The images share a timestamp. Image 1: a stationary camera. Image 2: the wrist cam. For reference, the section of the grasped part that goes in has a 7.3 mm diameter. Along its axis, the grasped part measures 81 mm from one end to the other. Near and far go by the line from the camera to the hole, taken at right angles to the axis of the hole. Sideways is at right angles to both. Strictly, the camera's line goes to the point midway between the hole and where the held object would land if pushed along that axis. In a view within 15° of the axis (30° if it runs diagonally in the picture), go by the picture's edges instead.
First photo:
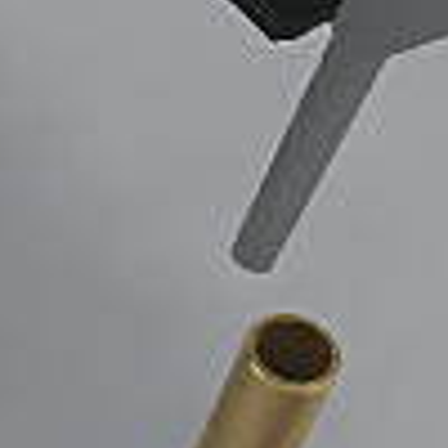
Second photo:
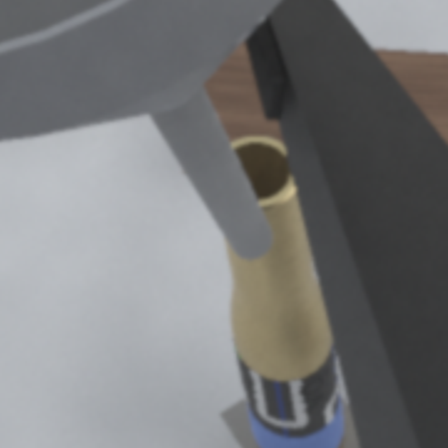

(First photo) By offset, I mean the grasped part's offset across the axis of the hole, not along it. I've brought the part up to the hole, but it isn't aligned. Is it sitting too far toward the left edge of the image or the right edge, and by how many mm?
The left edge, 9.7 mm
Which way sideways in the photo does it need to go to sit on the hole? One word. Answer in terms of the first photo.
right
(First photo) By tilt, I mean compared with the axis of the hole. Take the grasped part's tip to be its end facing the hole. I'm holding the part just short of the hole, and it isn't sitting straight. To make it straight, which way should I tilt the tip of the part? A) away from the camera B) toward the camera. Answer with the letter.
A
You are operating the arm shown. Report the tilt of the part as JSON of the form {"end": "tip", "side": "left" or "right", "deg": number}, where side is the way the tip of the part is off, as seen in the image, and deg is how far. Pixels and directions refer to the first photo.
{"end": "tip", "side": "left", "deg": 2}
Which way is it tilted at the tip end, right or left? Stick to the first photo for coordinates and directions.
left
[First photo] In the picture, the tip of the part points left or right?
left
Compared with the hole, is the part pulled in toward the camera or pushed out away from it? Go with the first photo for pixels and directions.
Pushed out
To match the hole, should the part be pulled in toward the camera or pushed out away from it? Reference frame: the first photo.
Pulled in
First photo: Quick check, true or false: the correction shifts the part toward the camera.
True
